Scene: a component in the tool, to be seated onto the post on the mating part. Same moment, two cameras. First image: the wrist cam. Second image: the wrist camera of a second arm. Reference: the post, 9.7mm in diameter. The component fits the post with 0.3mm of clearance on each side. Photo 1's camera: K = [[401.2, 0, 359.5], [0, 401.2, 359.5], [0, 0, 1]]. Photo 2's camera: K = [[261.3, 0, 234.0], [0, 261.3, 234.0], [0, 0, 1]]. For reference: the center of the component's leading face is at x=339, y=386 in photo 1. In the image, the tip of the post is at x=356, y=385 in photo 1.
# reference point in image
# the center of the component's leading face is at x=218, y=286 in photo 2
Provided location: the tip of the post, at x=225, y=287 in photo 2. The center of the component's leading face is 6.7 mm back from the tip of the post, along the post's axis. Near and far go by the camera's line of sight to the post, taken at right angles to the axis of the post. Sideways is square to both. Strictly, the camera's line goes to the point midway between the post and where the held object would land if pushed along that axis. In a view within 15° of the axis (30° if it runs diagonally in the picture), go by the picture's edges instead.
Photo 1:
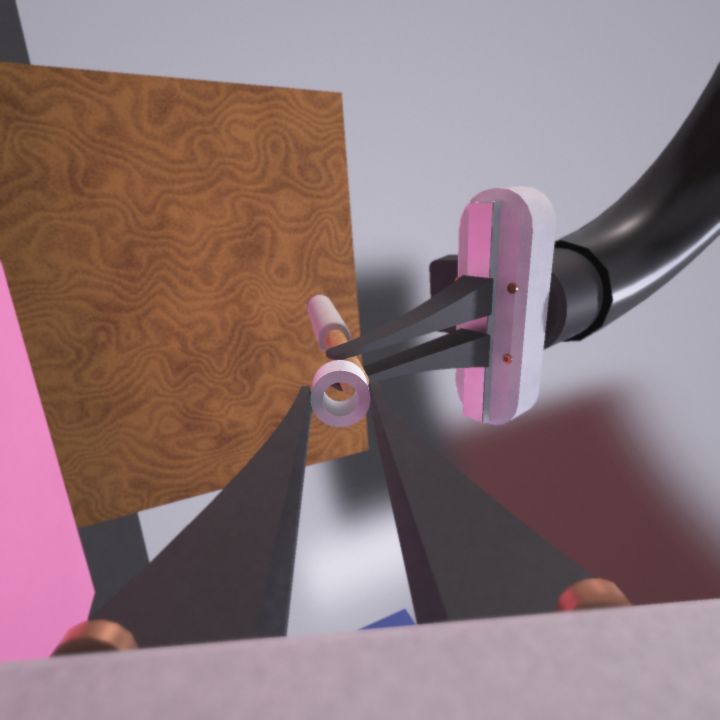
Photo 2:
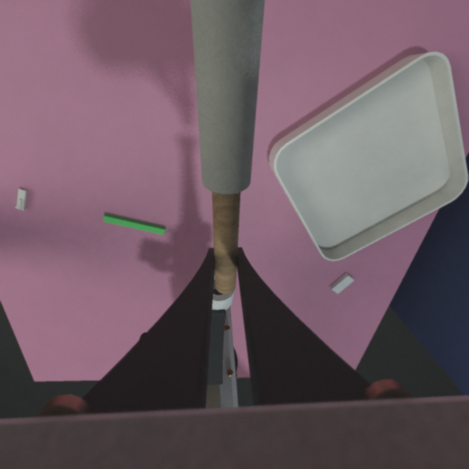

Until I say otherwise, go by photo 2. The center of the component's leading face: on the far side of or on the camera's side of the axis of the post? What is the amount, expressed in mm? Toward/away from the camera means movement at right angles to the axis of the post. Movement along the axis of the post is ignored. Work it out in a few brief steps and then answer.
Photo 2: leading end at x=218, y=286, post at x=225, y=287
Photo 1: leading end at x=339, y=386, post at x=356, y=385
Let g be the gap along the axis, d the offset away from photo 2's camera, and s the offset to the right in photo 2
s ≈ -3.4 mm
In photo 2 it looks -0.9 mm out along the axis: 0.59 g - 0.8 d - 0.02 s = -0.9
In photo 1 it looks -4.7 mm across the axis (right is positive): -0.95 d - 0.32 s = -4.7
Solving: g = 6.6 mm, d = 6.1 mm
Answer: 6.1 mm to the far side

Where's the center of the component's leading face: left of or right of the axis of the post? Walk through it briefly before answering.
Leading end at x=218, y=286, post at x=225, y=287
Gap along the axis ≈ 6.7 mm
Pushed straight on, it lands at x=218, y=277
Its miss has a component of 7.0 px left
Scale that way ≈ 2.08 px/mm
Offset = 7.0 / 2.08 = 3.4 mm
Answer: Left

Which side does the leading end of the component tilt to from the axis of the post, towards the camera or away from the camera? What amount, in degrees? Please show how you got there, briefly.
Leading end at x=218, y=286
10 mm back along its center line: x=217, y=295
If it were straight, that would be at x=218, y=297
The difference has a component of 1.8 px away from the camera
At about 1.58 px/mm, that's 1.8 / 1.58 = 1.1 mm
Its back end leans asin(1.1 / 10) = 6° that way, so its leading end points towards the camera
Answer: 6 deg towards

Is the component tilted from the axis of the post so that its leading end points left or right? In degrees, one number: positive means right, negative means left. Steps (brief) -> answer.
Leading end at x=218, y=286
10 mm back along its center line: x=217, y=295
If it were straight, that would be at x=218, y=297
The difference has a component of 1.6 px left
At about 1.88 px/mm, that's 1.6 / 1.88 = 0.9 mm
Its back end leans asin(0.9 / 10) = 5° that way, so its leading end points right
Answer: 5
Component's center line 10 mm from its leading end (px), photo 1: x=340, y=397
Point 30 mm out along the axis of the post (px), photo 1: x=376, y=428
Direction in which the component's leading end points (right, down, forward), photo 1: [-0.06, -0.25, 0.97]
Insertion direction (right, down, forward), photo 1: [-0.19, -0.32, 0.93]
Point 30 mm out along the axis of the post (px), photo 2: x=225, y=320
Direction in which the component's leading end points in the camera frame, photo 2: [0.12, -0.66, -0.74]
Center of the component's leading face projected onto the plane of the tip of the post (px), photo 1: x=337, y=378
